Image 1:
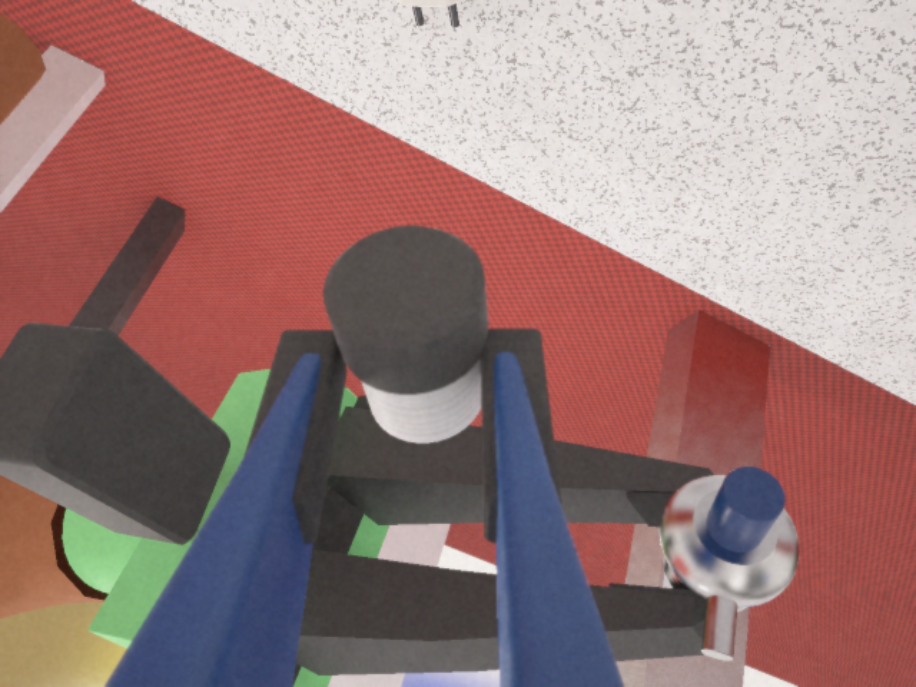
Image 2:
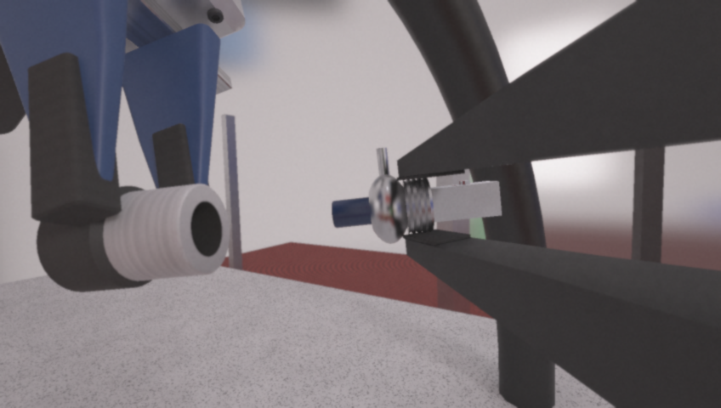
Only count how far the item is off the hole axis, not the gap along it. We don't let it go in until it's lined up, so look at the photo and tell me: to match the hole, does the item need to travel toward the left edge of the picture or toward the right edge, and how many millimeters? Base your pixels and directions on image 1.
Toward the left edge, 59.3 mm

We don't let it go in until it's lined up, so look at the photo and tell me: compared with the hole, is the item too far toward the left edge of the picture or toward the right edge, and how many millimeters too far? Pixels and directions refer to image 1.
Toward the right edge, 59.3 mm
